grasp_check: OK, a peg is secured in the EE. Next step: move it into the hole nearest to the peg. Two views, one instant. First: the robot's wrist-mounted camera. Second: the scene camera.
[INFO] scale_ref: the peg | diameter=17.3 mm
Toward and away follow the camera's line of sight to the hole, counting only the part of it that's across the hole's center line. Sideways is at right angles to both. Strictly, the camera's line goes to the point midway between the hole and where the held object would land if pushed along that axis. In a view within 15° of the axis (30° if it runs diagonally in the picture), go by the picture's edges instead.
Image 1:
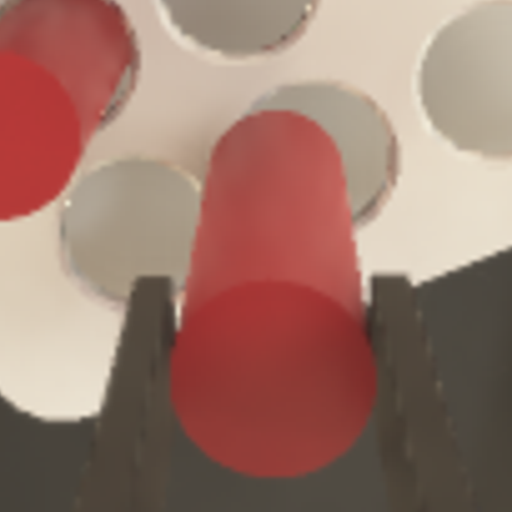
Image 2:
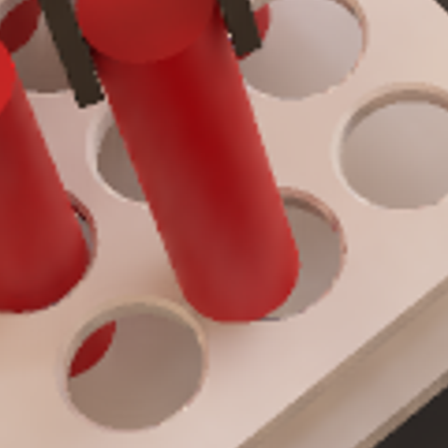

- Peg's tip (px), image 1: [275, 175]
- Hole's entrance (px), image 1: [314, 160]
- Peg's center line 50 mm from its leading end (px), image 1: [273, 286]
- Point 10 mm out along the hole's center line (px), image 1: [316, 177]
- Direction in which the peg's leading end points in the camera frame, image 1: [0.09, -0.17, 0.98]
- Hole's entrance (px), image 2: [270, 253]
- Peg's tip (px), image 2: [238, 268]
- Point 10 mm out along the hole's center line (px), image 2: [261, 222]
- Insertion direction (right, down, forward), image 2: [-0.04, 0.47, 0.88]
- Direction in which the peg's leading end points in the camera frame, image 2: [-0.03, 0.47, 0.88]
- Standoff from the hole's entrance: 2 mm
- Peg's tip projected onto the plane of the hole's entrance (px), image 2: [240, 273]
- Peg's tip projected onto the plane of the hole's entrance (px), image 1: [275, 173]
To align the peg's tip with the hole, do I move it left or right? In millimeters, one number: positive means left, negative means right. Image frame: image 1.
-5
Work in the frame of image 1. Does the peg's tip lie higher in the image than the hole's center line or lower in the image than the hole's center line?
Lower
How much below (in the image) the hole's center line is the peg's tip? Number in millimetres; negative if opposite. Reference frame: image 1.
2
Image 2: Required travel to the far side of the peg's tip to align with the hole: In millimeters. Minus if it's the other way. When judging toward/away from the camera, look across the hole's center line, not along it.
2
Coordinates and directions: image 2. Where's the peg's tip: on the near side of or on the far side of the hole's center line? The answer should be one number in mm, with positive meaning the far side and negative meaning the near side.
-2
